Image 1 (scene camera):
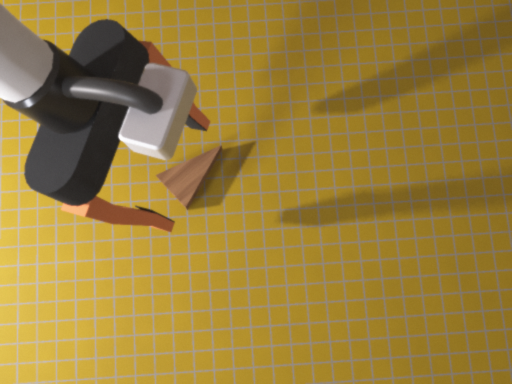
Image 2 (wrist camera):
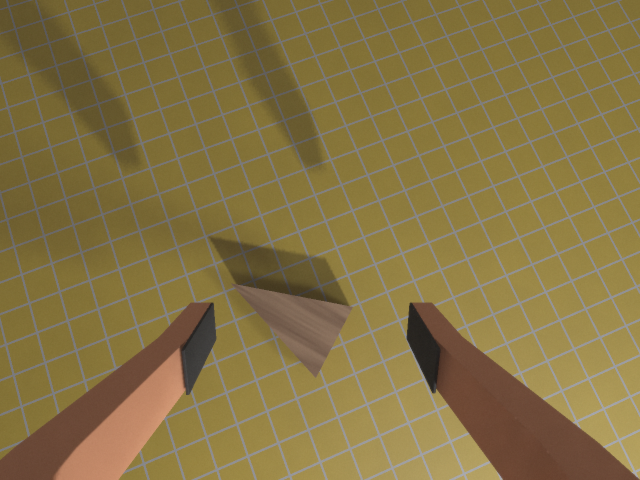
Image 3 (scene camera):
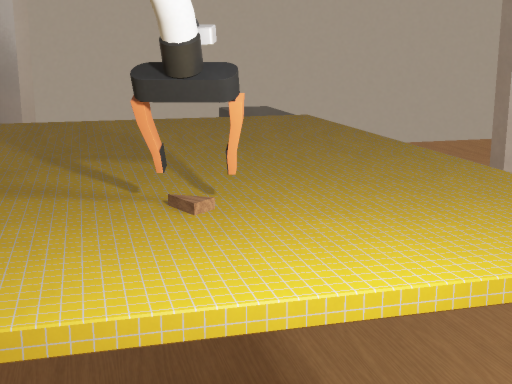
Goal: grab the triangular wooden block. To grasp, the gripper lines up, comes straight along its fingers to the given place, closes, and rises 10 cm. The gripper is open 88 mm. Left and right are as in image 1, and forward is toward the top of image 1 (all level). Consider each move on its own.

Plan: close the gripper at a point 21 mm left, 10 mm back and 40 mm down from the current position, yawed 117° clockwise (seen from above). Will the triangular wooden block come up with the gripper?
Yes.

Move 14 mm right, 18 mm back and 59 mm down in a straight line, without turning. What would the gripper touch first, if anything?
The triangular wooden block

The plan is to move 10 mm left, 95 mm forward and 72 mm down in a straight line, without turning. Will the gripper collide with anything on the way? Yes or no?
Yes

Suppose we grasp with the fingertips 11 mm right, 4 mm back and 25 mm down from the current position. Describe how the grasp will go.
The fingers miss it, and close on air.

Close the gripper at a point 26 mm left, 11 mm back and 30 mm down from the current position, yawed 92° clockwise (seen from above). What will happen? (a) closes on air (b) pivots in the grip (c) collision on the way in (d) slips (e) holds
a

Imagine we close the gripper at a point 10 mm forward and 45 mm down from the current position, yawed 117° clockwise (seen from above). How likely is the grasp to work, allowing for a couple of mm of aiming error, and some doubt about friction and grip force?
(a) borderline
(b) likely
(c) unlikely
a

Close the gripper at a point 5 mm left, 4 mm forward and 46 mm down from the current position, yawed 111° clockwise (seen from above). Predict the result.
It's held firmly, and lifts cleanly.
